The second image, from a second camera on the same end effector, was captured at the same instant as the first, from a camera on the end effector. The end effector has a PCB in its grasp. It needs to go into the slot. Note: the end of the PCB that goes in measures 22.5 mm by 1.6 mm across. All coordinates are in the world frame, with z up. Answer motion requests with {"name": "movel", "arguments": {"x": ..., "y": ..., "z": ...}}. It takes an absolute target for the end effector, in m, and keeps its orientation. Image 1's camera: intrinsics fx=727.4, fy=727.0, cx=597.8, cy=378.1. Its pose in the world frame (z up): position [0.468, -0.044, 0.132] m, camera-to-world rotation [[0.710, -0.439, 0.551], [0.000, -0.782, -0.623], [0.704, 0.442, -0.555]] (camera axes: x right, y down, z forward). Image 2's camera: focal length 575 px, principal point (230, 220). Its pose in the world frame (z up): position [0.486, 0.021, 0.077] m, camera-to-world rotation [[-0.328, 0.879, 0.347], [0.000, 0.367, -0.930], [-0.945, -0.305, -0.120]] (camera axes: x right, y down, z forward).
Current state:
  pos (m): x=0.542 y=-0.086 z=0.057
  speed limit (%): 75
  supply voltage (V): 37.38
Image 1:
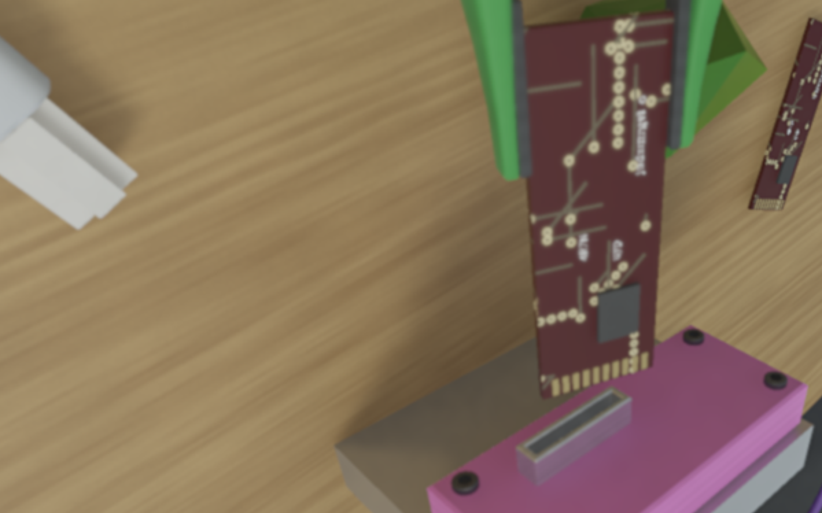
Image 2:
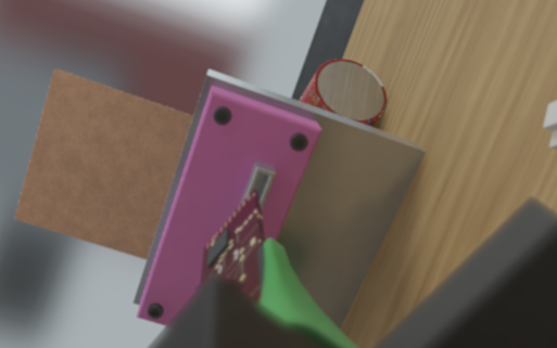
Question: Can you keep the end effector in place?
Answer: {"name": "movel", "arguments": {"x": 0.542, "y": -0.086, "z": 0.057}}
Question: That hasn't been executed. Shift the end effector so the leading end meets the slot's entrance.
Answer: {"name": "movel", "arguments": {"x": 0.542, "y": -0.100, "z": 0.050}}
